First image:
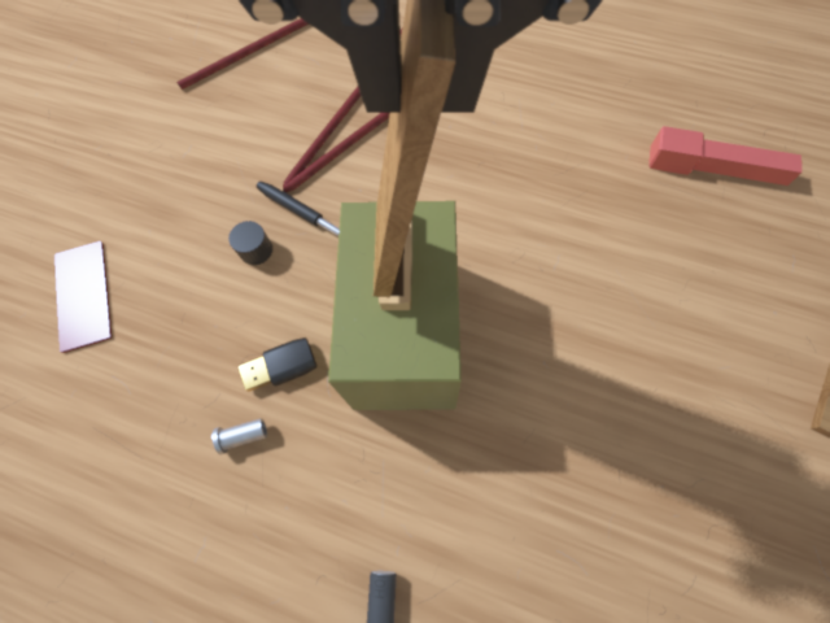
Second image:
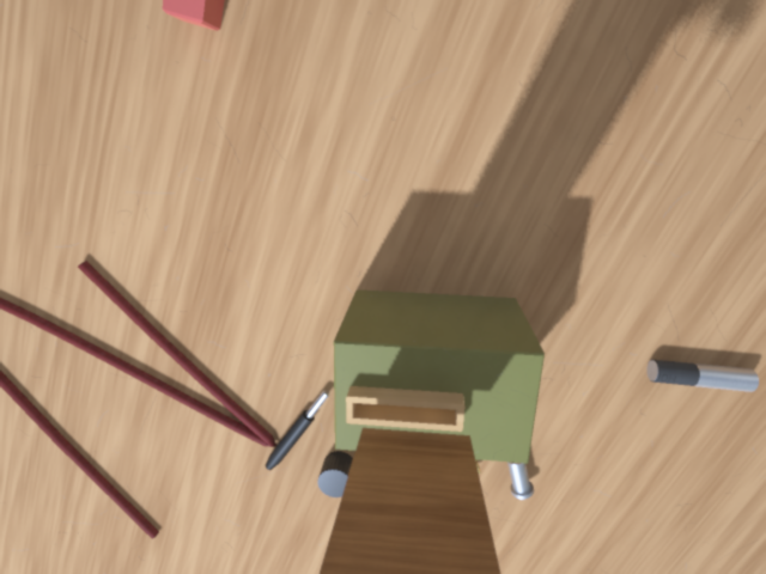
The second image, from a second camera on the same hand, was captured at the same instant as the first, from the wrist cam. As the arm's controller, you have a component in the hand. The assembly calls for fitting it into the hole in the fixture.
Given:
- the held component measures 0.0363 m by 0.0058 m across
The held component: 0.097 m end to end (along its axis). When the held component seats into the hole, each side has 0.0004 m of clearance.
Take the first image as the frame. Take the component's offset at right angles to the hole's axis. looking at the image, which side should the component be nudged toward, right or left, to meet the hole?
right

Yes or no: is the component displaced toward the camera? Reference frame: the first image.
Yes

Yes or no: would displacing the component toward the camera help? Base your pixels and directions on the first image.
No

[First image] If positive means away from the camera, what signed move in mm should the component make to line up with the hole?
+4 mm

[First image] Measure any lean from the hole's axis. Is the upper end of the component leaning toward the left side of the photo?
No
